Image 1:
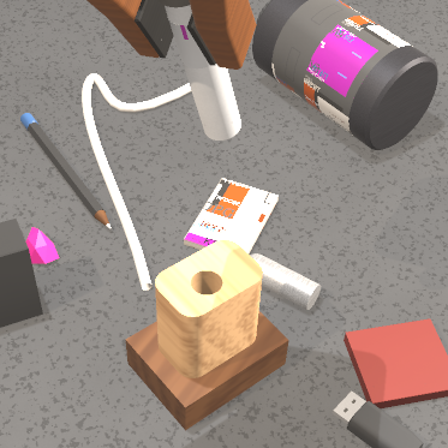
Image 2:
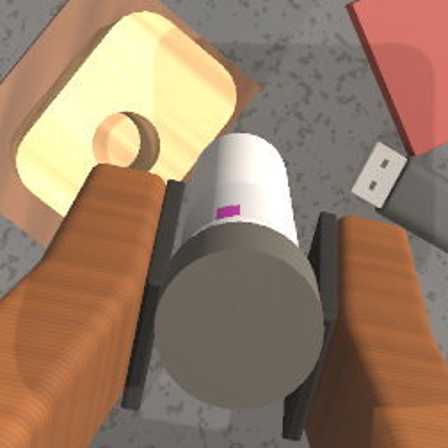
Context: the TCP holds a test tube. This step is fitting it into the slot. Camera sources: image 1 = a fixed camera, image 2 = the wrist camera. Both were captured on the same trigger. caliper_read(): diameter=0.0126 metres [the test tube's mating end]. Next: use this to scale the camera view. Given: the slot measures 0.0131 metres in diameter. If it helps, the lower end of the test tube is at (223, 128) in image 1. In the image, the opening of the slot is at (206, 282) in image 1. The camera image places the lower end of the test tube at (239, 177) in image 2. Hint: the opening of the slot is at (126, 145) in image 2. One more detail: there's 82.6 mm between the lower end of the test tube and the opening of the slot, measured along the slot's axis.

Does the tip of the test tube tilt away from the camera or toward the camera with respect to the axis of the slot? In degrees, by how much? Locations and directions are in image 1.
7° away

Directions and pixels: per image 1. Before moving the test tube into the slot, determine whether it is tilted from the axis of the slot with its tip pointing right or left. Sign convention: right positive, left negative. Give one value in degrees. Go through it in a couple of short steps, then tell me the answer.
Tip at (223, 128)
30 mm back along its center line: (203, 58)
If it were straight, that would be at (226, 50)
The difference has a component of 23.1 px left
At about 3.32 px/mm, that's 23.1 / 3.32 = 7.0 mm
Its rear end leans asin(7.0 / 30) = 13° that way, so its tip points right
Answer: 13

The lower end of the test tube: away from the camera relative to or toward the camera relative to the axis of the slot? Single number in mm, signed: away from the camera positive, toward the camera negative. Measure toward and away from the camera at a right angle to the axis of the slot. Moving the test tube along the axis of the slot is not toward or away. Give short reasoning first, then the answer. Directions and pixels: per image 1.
Tip at (223, 128), slot at (206, 282)
Gap along the axis ≈ 82.6 mm
Pushed straight in, it lands at (217, 288)
Its miss has a component of 5.2 px toward the camera
Scale that way ≈ 1.88 px/mm
Offset = 5.2 / 1.88 = 2.8 mm
Answer: -2.8

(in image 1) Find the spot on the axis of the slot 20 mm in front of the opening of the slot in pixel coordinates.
(207, 249)

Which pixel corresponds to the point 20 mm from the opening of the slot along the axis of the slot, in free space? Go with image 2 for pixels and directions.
(140, 148)

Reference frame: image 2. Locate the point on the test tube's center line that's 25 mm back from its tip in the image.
(239, 222)

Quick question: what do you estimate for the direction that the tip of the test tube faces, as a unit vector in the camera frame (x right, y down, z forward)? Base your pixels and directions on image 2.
[-0.07, -0.29, 0.96]

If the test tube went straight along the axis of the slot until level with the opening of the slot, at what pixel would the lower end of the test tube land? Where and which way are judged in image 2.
(151, 155)

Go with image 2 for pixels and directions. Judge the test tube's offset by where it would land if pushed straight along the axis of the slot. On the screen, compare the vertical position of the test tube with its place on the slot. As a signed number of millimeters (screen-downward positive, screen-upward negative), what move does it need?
-1.9 mm

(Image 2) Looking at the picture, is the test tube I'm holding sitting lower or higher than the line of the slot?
lower

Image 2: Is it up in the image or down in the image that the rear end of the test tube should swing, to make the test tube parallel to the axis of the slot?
Up
